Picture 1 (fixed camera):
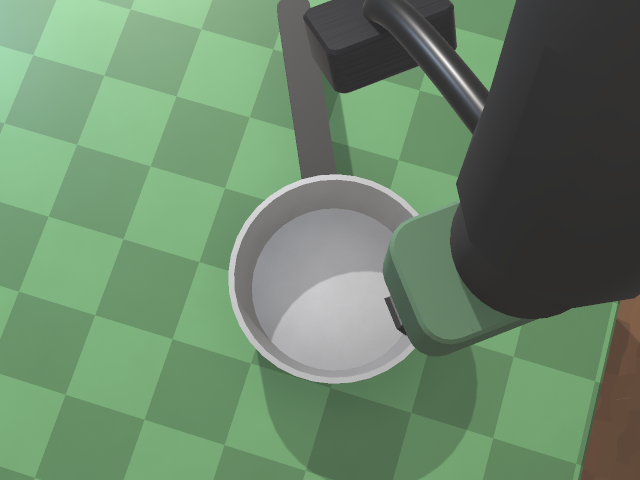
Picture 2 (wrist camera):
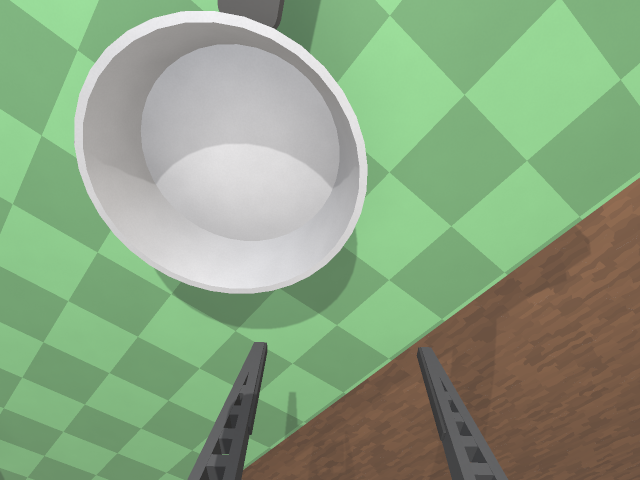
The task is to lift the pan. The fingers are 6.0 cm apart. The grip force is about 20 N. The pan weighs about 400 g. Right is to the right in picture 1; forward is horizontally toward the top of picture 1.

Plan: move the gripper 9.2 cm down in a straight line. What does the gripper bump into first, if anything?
The pan
